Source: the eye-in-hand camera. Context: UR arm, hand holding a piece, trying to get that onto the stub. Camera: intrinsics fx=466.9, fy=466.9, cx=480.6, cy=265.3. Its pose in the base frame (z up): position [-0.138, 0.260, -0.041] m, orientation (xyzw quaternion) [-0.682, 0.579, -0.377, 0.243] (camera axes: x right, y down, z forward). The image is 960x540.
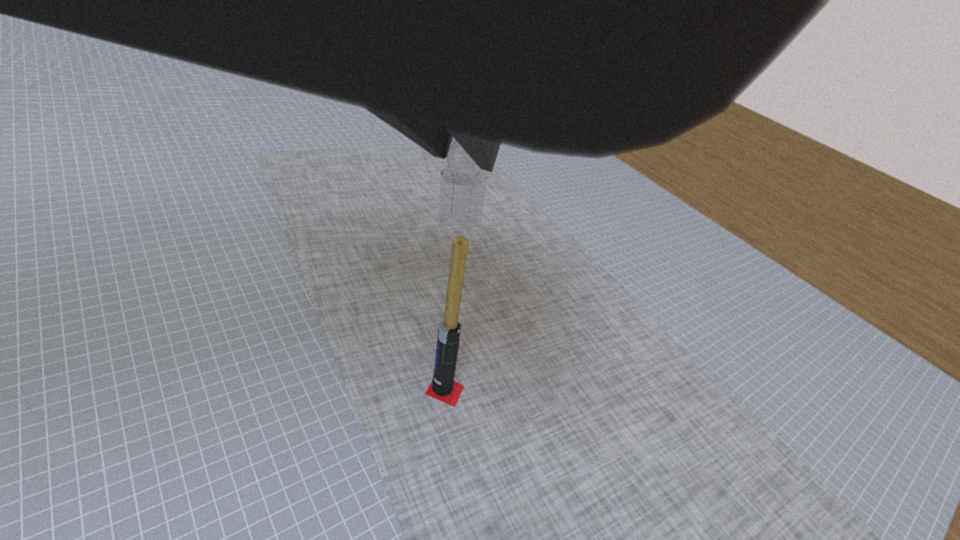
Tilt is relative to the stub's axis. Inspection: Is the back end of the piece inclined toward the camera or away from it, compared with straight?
The back end is inclined 3° toward the camera.
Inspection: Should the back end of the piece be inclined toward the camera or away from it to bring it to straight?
The back end should be inclined 3° away from the camera.
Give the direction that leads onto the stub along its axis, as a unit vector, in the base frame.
[-0.03, -0.11, -0.99]
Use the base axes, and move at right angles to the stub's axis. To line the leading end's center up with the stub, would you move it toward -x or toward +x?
+x
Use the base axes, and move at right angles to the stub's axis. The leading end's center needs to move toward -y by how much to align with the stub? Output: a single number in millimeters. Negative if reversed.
1.6
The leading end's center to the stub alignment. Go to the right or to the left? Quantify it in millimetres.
right, 1.7 mm
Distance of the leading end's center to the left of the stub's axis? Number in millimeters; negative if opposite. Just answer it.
1.7
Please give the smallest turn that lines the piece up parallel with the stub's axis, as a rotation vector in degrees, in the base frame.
[1, 3, 0]
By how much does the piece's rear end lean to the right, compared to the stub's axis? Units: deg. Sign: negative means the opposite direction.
-1
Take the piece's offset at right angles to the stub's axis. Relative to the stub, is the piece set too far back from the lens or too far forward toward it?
Too far forward toward the lens, 5.7 mm.
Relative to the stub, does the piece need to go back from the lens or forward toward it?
Back from the lens, 5.7 mm.
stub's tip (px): x=461, y=238
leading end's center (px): x=459, y=217
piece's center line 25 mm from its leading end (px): x=465, y=161
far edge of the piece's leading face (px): x=461, y=205
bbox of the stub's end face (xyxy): [455, 235, 466, 241]
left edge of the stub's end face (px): x=455, y=238
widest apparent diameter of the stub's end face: 11 px
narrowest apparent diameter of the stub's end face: 6 px
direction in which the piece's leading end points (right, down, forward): [-0.11, 0.77, 0.62]
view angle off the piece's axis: 57 degrees
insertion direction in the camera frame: [-0.13, 0.80, 0.58]
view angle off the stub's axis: 57 degrees
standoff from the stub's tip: 14.0 mm
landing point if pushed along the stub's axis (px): x=456, y=245
